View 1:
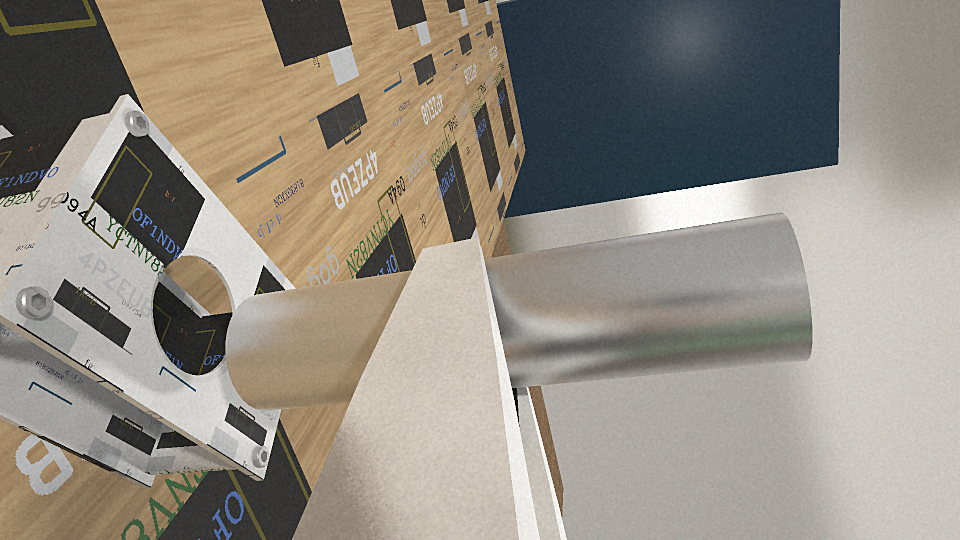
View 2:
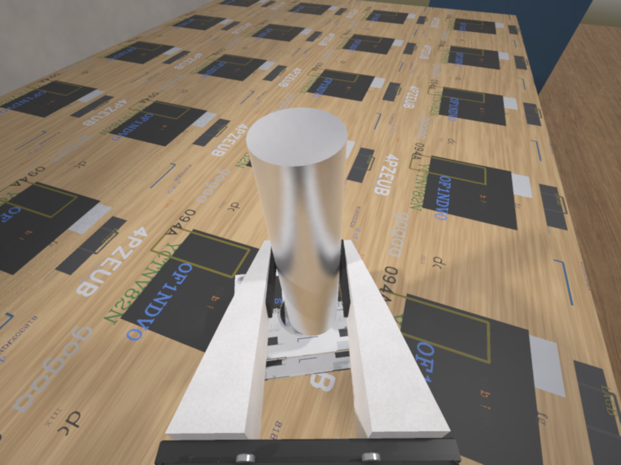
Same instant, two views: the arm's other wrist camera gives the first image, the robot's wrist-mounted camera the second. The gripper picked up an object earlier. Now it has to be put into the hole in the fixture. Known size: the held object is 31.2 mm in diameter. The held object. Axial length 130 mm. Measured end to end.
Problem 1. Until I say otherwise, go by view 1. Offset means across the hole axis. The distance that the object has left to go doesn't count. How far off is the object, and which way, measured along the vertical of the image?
13 mm toward the bottom
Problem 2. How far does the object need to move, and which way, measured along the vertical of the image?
13 mm toward the top
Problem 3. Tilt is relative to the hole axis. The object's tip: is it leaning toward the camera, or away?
away
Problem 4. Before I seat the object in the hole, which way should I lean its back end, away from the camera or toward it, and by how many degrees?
Away from the camera, by 3 degrees.
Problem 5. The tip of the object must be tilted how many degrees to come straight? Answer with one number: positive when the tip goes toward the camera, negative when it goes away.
+3°
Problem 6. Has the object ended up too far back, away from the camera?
No
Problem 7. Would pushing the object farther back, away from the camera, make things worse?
No
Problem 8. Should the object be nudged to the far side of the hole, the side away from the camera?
Yes
